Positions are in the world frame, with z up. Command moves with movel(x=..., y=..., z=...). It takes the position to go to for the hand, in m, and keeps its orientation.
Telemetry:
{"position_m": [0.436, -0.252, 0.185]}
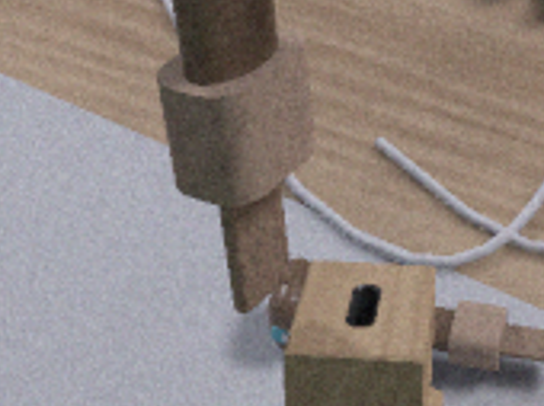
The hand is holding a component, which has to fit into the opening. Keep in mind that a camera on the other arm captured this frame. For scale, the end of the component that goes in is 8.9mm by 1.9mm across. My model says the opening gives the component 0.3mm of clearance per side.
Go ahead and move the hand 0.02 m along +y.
movel(x=0.436, y=-0.232, z=0.185)
